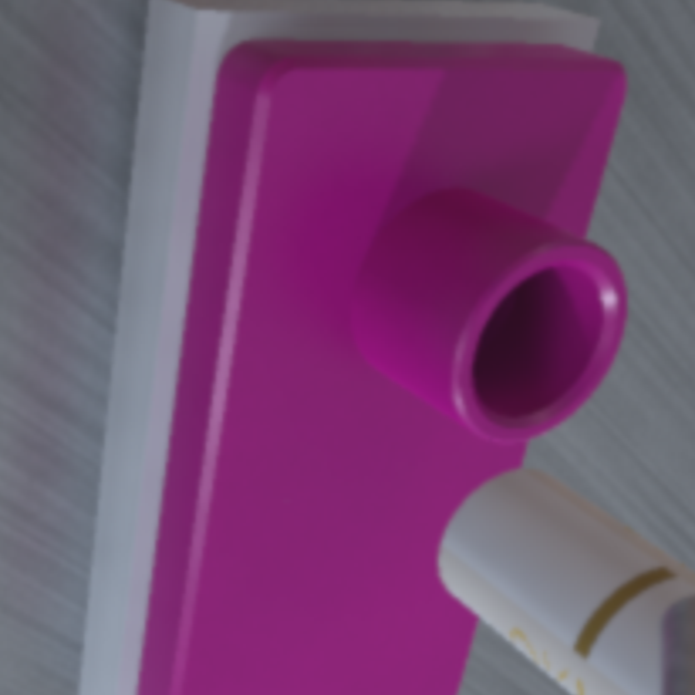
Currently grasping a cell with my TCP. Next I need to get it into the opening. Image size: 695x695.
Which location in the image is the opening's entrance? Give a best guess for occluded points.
(544, 346)
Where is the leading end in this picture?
(499, 533)
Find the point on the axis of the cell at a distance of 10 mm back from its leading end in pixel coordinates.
(589, 602)
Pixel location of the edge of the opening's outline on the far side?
(588, 377)
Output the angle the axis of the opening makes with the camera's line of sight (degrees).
46
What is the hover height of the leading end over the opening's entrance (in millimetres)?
19
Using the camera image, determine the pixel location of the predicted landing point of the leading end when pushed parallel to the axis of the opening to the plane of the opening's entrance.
(355, 430)
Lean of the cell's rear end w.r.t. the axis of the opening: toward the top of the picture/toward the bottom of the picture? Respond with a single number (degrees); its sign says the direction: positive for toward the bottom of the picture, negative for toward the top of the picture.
1
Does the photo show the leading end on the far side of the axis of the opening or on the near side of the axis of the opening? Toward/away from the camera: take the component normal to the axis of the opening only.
near side
